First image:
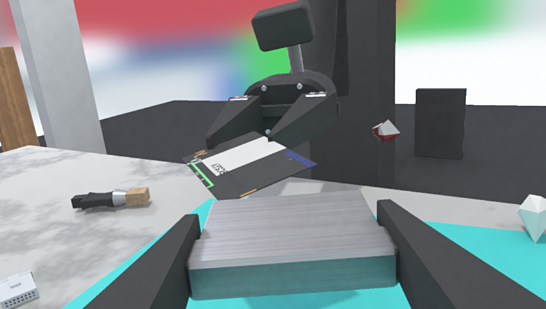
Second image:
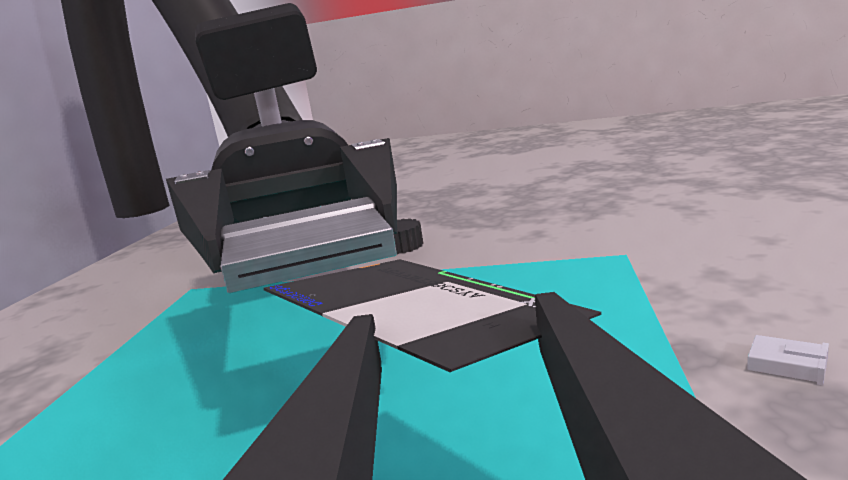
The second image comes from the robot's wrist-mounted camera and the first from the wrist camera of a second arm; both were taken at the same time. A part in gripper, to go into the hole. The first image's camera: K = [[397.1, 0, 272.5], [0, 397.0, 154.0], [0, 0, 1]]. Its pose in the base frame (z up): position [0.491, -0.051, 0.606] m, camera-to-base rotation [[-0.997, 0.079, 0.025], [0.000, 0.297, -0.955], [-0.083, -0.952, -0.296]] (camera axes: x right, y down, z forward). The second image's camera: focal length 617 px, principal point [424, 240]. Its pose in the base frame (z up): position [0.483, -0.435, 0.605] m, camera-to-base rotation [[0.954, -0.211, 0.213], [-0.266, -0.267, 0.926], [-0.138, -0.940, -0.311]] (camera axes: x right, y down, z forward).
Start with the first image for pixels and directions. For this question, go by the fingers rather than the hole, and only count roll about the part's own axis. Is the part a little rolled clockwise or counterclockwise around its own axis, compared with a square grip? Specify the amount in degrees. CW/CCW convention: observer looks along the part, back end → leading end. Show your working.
Across its leading end, its midline runs from [225, 204] to [315, 165]
Square in the fingers, that would run from [223, 197] to [316, 171]
So it's rolled about 8° clockwise
=> Clockwise, 8 deg
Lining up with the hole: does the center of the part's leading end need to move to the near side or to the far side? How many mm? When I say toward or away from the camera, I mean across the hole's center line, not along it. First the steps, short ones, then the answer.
The first image: leading end at [272, 184], hole at [286, 207]
The second image: leading end at [337, 273], hole at [312, 260]
Let g be the gap along the axis, d the offset away from the first image's camera, and s the offset to the right in the first image
s ≈ -6.5 mm
In the first image it looks 12.0 mm out along the axis: 0.42 g - 0.91 d - 0.04 s = 12.0
In the second image it looks 6.8 mm out along the axis: 0.32 g + 0.95 d - 0.05 s = 6.8
Solving: g = 24.7 mm, d = -1.5 mm
=> Far side, 1.5 mm
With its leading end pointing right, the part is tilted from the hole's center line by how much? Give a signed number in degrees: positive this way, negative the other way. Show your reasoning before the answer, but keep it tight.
Leading end at [272, 184]
50 mm back along its center line: [237, 158]
If it were straight, that would be at [272, 154]
The difference has a component of 34.9 px left
At about 1.63 px/mm, that's 34.9 / 1.63 = 21.4 mm
Its back end leans asin(21.4 / 50) = 25° that way, so its leading end points right
=> +25
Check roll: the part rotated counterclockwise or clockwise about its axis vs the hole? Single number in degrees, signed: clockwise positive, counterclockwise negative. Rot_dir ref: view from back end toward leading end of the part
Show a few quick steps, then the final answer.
Across its leading end, its midline runs from [225, 204] to [315, 165]
Matched to the hole, that would run from [223, 196] to [316, 172]
So it's rolled about 9° clockwise
=> +9
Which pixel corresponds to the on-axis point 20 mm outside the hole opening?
[285, 189]
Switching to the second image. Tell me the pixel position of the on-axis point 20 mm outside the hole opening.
[317, 277]
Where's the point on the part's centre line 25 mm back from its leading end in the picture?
[380, 287]
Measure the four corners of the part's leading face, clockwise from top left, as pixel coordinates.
[267, 286], [396, 259], [396, 262], [267, 289]
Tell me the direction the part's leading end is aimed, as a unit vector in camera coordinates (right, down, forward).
[-0.65, -0.14, 0.75]
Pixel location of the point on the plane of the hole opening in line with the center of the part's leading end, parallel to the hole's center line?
[328, 252]
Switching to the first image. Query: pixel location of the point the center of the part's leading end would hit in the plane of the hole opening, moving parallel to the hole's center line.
[272, 204]
